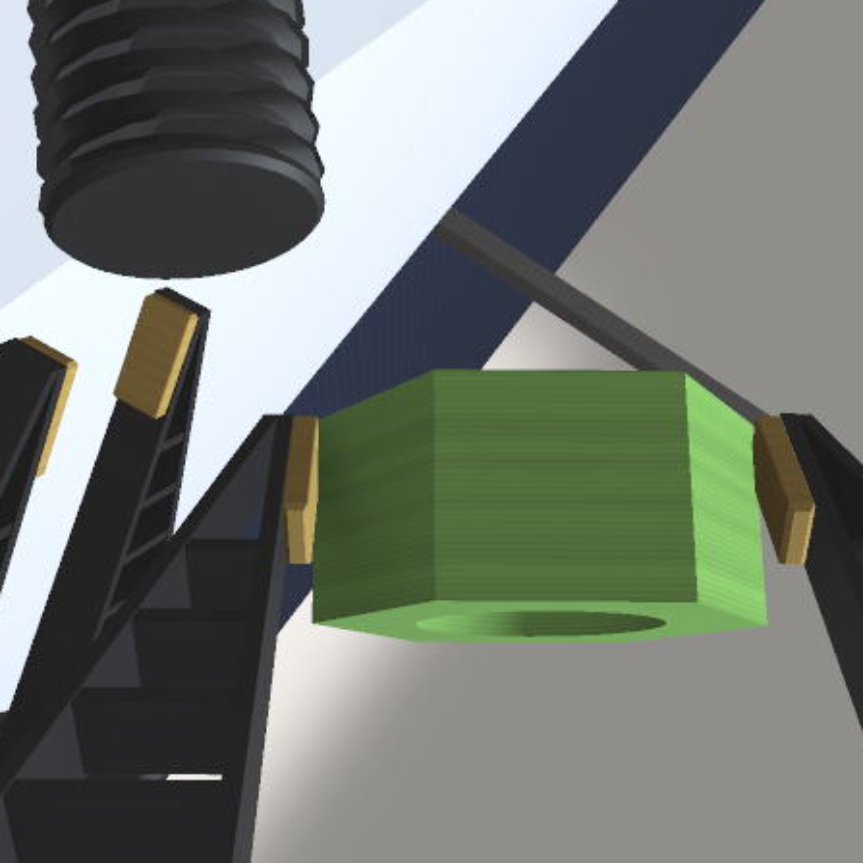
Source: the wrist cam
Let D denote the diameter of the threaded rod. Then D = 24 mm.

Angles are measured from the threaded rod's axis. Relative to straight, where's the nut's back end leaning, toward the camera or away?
It's leaning away from the camera.
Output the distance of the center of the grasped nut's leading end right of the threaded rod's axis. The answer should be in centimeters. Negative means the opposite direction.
2.89
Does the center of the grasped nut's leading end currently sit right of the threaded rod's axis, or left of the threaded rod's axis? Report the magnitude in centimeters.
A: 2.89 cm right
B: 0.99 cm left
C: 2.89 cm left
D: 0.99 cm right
A
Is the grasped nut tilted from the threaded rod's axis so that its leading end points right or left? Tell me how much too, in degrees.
8° right
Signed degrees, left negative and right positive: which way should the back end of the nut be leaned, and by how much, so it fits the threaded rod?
+8°
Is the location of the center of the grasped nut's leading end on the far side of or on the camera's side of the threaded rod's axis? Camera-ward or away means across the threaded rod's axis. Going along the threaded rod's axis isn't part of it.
far side
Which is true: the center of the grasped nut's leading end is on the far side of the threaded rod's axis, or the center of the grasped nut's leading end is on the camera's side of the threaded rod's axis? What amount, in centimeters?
3.23 cm to the far side
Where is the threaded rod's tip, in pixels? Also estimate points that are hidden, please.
(187, 225)
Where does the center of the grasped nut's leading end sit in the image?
(534, 421)
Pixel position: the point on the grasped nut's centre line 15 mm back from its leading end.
(538, 569)
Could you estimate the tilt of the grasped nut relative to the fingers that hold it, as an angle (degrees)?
42
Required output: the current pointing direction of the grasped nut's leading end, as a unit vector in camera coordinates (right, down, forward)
[0.00, -0.96, 0.28]
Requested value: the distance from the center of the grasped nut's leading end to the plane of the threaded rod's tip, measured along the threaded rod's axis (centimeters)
1.11
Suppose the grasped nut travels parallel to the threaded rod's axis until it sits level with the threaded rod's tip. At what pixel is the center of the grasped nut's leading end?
(517, 320)
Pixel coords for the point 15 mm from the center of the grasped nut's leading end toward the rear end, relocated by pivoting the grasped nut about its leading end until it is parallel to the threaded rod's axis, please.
(559, 566)
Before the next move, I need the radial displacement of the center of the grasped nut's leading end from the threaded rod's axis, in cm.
4.33
